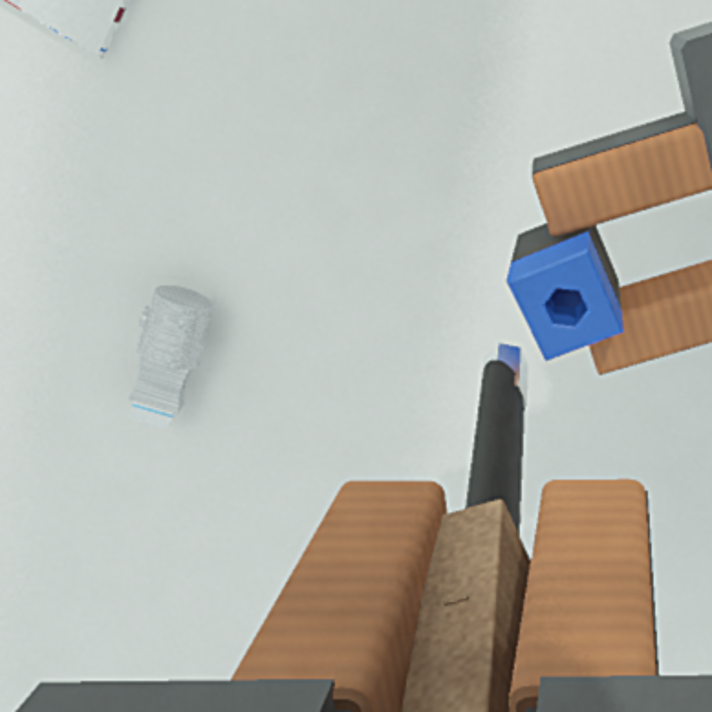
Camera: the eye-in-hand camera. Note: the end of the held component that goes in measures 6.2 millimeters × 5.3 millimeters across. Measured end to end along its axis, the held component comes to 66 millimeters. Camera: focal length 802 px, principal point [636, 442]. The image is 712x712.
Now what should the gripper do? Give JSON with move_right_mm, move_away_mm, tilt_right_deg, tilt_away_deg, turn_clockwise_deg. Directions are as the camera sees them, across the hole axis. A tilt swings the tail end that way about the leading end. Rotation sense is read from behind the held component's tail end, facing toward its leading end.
{"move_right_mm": 7.4, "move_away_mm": -4.3, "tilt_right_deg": -3, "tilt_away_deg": -3, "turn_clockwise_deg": -6}
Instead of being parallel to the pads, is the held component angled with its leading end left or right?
left
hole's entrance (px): [566, 308]
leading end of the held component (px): [506, 360]
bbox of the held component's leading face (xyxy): [485, 342, 527, 378]
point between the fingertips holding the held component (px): [498, 536]
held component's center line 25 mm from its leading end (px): [497, 468]
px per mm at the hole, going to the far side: 6.3
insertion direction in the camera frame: [-0.05, -0.52, 0.85]
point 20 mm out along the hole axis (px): [562, 367]
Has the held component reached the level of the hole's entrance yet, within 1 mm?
no
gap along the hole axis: 11.6 mm
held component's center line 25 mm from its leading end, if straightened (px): [487, 457]
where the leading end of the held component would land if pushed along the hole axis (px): [513, 327]
